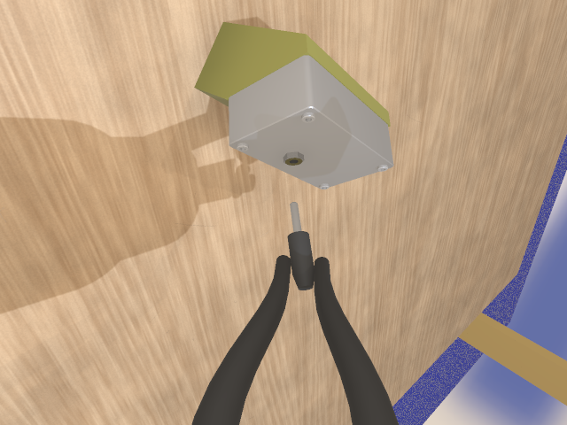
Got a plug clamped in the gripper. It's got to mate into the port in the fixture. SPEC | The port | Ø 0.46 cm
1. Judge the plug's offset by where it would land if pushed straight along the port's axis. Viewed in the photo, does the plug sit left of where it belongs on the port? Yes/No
Yes

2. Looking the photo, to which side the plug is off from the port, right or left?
Left

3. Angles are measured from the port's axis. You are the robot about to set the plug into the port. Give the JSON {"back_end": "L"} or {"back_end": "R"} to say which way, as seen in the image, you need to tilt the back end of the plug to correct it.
{"back_end": "L"}

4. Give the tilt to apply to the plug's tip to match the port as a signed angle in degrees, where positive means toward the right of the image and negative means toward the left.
+4°

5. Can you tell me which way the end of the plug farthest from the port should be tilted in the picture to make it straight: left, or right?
Left

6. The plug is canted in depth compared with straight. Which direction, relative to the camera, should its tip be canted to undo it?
Toward the camera

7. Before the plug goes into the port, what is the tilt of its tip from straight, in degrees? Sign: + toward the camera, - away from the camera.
-10°
